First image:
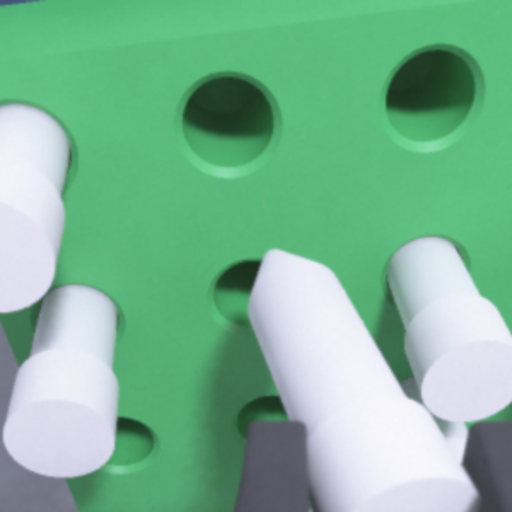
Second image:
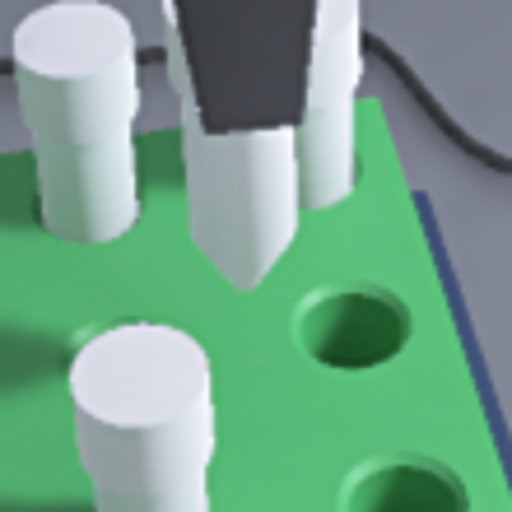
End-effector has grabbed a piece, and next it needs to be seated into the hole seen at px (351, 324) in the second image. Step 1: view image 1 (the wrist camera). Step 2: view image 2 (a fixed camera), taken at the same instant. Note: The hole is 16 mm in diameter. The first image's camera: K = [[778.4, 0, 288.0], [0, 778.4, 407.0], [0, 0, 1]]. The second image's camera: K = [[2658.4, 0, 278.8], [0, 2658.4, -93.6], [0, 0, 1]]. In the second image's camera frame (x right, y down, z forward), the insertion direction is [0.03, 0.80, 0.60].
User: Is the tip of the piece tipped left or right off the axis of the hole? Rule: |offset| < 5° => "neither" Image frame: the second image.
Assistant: neither
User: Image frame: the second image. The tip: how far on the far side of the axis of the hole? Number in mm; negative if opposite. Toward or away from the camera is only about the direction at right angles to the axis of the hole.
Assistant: -7.2
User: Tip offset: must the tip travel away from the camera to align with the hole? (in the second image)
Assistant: Yes
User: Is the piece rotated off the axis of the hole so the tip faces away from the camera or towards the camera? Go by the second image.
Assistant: Away
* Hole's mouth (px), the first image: (228, 127)
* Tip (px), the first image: (273, 259)
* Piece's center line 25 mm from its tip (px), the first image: (315, 344)
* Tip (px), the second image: (244, 280)
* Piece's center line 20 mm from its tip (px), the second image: (241, 195)
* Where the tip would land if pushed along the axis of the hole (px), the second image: (249, 363)
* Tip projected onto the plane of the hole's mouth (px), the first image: (265, 210)
